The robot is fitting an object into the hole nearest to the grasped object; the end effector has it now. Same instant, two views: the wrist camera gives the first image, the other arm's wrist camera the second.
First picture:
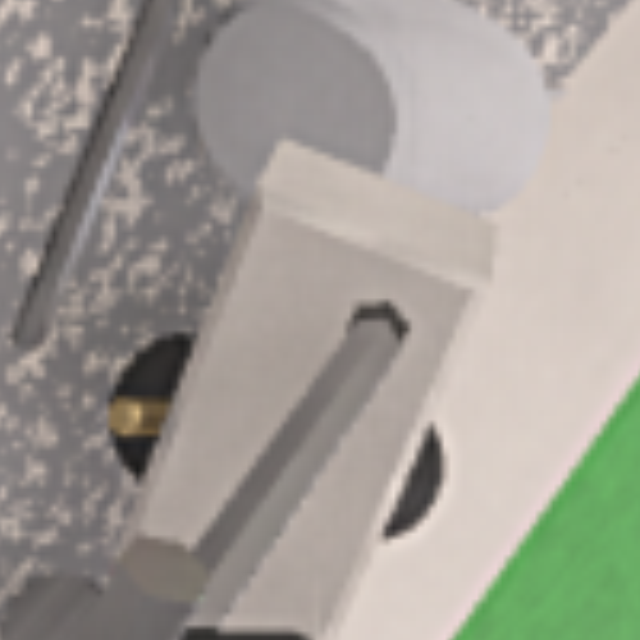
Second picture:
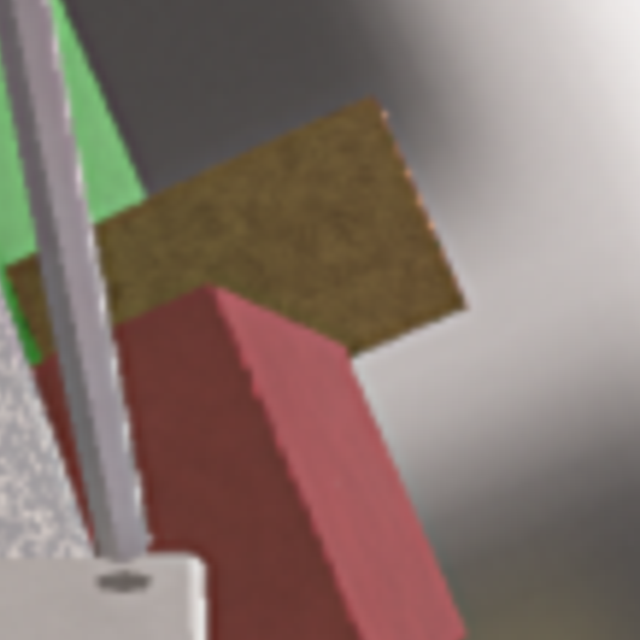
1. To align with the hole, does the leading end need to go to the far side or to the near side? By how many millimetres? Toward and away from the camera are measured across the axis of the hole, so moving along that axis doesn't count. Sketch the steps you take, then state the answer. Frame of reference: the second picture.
The second picture: leading end at (124, 551), hole at (124, 581)
The first picture: leading end at (375, 342), hole at (377, 330)
Let g be the gap along the axis, d the offset away from the second picture's camera, and s the offset to the right in the second picture
s ≈ 0.0 mm
In the second picture it looks 2.4 mm out along the axis: 0.93 g + 0.38 d = 2.4
In the first picture it looks 0.9 mm out along the axis: 0.33 g - 0.94 d + 0.1 s = 0.9
Solving: g = 2.6 mm, d = 0.0 mm
=> 0.0 mm

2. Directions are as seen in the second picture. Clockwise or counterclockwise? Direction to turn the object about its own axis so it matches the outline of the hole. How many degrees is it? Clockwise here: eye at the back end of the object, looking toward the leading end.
Counterclockwise, 6°

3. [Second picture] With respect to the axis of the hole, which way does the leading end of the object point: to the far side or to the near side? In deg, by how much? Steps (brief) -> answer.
If it were straight, the object would be seen about 69° from end-on
It's seen about 59° from end-on
Its back end leans 69 - 59 = 10° to the near side, so its leading end points to the far side
=> Far side, 10°

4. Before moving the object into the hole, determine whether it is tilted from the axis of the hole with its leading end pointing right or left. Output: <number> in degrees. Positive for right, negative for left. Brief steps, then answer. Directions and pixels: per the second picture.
Leading end at (124, 551)
30 mm back along its center line: (57, 199)
If it were straight, that would be at (121, 172)
The difference has a component of 63.7 px left
At about 13.89 px/mm, that's 63.7 / 13.89 = 4.6 mm
Its back end leans asin(4.6 / 30) = 9° that way, so its leading end points right
=> +9
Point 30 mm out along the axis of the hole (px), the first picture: (336, 488)
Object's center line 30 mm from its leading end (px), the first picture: (232, 550)
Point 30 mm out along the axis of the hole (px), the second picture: (121, 207)
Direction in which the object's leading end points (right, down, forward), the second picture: [0.13, 0.77, 0.63]
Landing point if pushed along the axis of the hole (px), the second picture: (124, 581)
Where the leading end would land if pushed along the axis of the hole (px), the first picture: (378, 331)

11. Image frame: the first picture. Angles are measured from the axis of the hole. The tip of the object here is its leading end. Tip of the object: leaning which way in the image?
Right

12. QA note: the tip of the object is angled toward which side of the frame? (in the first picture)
Right
